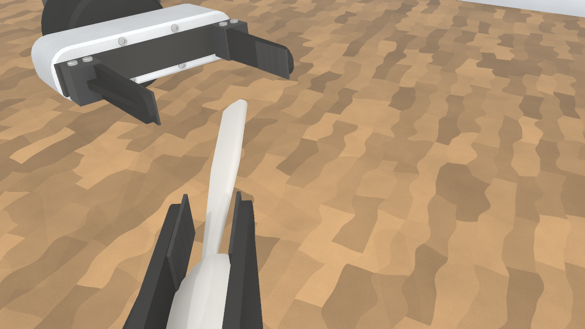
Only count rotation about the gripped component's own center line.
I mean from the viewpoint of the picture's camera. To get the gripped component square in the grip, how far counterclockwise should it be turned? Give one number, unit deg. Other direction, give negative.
-30
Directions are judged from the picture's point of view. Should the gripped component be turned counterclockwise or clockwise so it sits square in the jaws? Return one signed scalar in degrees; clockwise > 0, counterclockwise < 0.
30
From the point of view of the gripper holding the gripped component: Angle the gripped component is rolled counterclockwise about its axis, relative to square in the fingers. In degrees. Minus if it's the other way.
30
